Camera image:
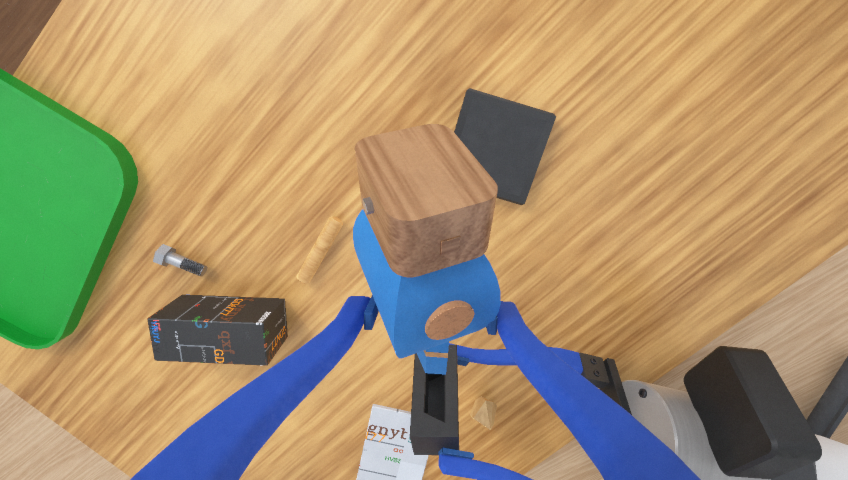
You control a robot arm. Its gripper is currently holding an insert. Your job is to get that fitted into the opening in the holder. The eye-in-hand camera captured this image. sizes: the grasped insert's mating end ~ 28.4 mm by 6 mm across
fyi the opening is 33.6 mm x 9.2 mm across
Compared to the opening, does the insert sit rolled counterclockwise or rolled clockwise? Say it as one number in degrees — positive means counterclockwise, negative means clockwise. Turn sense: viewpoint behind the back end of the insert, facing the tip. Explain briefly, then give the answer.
Across its tip, its midline runs from (413, 346) to (428, 340)
Matched to the opening, that would run from (413, 343) to (429, 343)
So it's rolled about 24° counterclockwise
Answer: 24
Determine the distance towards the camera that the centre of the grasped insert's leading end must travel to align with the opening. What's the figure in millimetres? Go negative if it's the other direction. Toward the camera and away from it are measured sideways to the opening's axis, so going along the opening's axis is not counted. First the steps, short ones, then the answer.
Tip at (421, 343), opening at (435, 386)
Gap along the axis ≈ 63.3 mm
Pushed straight in, it lands at (431, 420)
Its miss has a component of 33.0 px towards the camera
Scale that way ≈ 2.08 px/mm
Offset = 33.0 / 2.08 = 15.9 mm
Answer: -15.9
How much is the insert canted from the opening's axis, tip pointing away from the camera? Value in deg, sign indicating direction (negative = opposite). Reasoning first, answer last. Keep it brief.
If it were straight, the insert would be seen about 33° from end-on
It's seen about 30° from end-on
Its back end leans 33 - 30 = 3° towards the camera, so its tip points away from the camera
Answer: 3
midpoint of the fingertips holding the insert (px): (430, 304)
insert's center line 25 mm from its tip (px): (421, 301)
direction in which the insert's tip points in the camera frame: [-0.01, 0.69, 0.72]
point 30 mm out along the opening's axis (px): (431, 353)
